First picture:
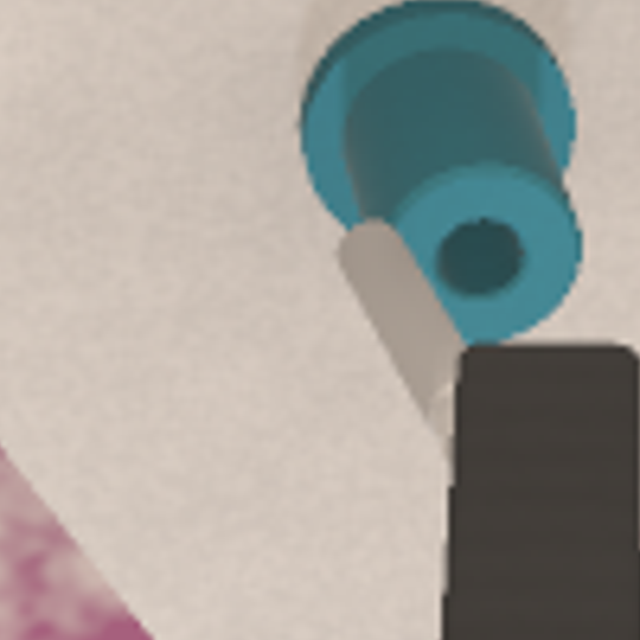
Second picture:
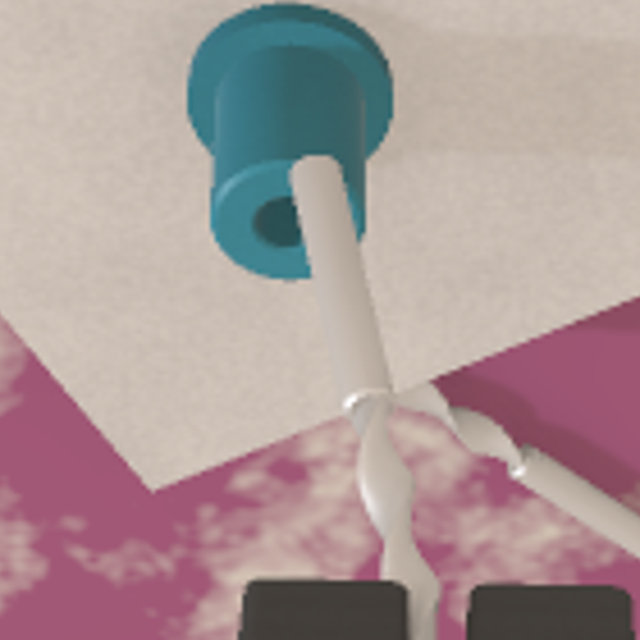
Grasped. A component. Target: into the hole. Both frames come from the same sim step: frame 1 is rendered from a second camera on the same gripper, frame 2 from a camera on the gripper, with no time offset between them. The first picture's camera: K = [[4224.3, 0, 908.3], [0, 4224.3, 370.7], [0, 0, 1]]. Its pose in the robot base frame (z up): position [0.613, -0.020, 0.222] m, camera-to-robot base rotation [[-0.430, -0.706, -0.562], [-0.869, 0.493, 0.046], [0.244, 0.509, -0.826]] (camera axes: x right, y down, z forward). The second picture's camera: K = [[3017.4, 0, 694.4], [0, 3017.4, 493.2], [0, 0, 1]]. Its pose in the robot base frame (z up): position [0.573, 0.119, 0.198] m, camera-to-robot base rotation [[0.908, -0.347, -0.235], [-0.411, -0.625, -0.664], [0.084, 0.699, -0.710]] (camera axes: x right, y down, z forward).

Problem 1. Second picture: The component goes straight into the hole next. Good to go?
No. Tilt the component's back end 9.2 degrees to the left and 3.3 degrees nearer to the camera, pivoting on its leading end. Shift the component 1.7 mm to the left and 5.8 mm further from the camera. Then slide it straight in.
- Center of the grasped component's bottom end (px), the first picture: (369, 250)
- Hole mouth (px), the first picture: (481, 259)
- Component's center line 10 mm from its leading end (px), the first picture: (410, 321)
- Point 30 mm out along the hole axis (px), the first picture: (589, 586)
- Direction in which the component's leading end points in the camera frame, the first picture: [-0.31, -0.36, 0.88]
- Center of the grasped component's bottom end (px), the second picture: (314, 170)
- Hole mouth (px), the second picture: (288, 225)
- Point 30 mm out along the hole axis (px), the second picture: (282, 539)
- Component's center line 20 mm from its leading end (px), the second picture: (364, 384)
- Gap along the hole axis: 1.4 mm
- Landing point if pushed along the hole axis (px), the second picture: (314, 157)
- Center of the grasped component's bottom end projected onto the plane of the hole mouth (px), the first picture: (365, 237)

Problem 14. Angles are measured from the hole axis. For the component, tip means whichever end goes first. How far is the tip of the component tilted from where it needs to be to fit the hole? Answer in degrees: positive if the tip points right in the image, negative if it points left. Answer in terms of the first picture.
-5.5°

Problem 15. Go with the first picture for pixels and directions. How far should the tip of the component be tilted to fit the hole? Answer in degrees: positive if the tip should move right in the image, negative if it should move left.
+5.5°
